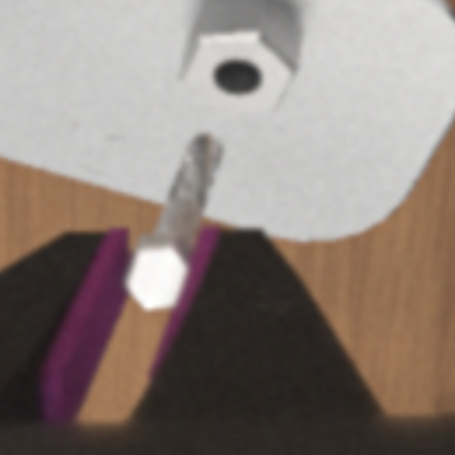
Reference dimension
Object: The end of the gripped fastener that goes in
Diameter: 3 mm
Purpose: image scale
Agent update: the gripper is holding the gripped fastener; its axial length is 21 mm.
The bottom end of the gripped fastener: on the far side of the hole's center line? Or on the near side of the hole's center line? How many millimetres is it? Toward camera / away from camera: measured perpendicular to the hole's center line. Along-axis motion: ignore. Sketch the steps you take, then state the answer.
Tip at (205, 149), hole at (237, 77)
Gap along the axis ≈ 8.8 mm
Pushed straight in, it lands at (220, 73)
Its miss has a component of 1.2 px to the near side
Scale that way ≈ 8.58 px/mm
Offset = 1.2 / 8.58 = 0.1 mm
So: near side, 0.1 mm
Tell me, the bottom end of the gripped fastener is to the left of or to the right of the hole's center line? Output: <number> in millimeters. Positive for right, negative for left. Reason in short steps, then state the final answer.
Tip at (205, 149), hole at (237, 77)
Gap along the axis ≈ 8.8 mm
Pushed straight in, it lands at (220, 73)
Its miss has a component of 18.0 px left
Scale that way ≈ 11.79 px/mm
Offset = 18.0 / 11.79 = 1.5 mm
So: -1.5
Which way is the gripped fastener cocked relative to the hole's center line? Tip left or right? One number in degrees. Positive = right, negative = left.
4
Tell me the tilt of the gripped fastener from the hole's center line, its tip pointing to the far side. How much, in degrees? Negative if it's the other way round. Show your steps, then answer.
Tip at (205, 149)
20 mm back along its center line: (160, 273)
If it were straight, that would be at (166, 355)
The difference has a component of 65.5 px to the near side
At about 9.35 px/mm, that's 65.5 / 9.35 = 7.0 mm
Its tail end leans asin(7.0 / 20) = 20° that way, so its tip points to the far side
So: 20
